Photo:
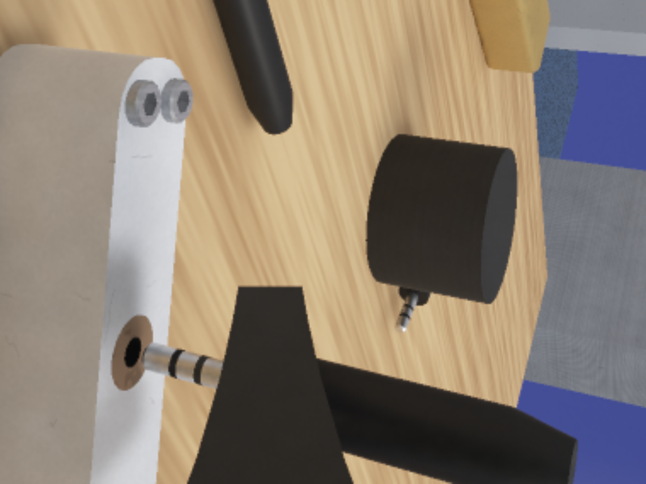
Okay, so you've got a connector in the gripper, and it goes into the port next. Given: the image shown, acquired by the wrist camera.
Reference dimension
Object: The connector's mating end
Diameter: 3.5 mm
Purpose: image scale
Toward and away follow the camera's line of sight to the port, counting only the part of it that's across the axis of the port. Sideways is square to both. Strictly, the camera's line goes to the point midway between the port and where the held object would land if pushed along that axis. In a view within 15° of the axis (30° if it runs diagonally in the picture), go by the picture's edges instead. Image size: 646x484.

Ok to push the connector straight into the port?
Yes. It's lined up and straight, so guide it straight in.
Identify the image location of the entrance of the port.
[132, 352]
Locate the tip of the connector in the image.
[147, 355]
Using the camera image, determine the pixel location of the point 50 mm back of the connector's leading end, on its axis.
[550, 463]
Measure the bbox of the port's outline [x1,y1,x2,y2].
[124, 336, 141, 367]
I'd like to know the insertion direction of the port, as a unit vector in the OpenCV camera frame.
[-0.90, -0.10, 0.42]
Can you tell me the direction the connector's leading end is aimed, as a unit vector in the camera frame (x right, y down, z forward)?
[-0.90, -0.11, 0.42]
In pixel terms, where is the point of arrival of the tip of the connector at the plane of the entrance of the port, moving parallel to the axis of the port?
[133, 351]
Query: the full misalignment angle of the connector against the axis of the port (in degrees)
1°
